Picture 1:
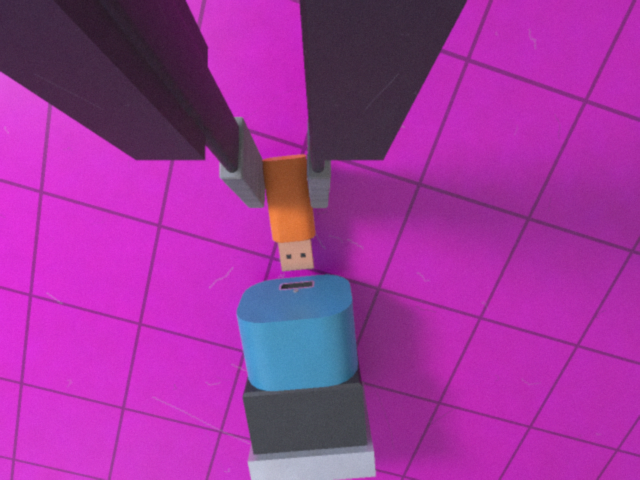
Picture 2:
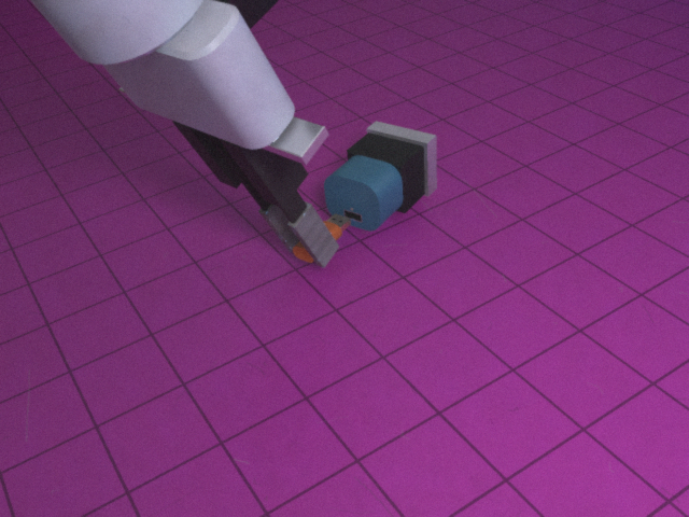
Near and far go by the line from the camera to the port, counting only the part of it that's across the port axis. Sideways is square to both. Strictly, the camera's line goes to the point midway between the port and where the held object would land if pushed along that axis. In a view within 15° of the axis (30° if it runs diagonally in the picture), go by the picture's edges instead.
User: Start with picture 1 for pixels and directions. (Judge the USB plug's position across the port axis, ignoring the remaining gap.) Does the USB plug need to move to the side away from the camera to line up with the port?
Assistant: Yes
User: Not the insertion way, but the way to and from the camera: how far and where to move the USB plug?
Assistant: 3 mm farther from the camera
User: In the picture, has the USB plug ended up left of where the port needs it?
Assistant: No
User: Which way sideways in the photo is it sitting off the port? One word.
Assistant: right
